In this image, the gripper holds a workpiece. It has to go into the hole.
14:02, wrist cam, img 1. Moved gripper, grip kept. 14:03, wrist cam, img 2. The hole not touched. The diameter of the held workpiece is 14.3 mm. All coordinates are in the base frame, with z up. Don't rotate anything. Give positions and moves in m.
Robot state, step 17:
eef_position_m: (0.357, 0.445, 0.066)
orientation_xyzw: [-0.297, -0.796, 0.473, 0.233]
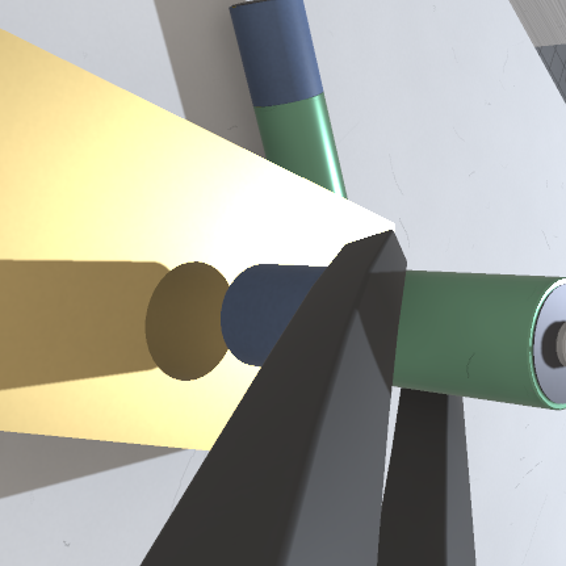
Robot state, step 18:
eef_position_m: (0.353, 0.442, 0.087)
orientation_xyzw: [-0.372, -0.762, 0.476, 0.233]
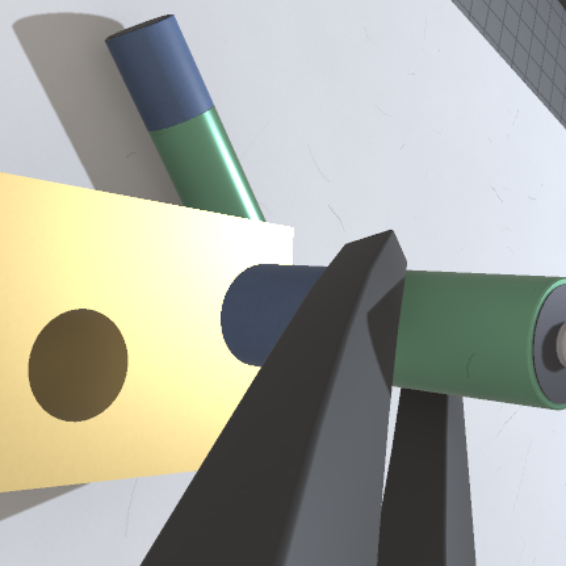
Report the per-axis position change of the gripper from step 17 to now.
(-0.004, -0.003, 0.021)
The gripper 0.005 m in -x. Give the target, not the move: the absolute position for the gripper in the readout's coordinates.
(0.348, 0.442, 0.087)
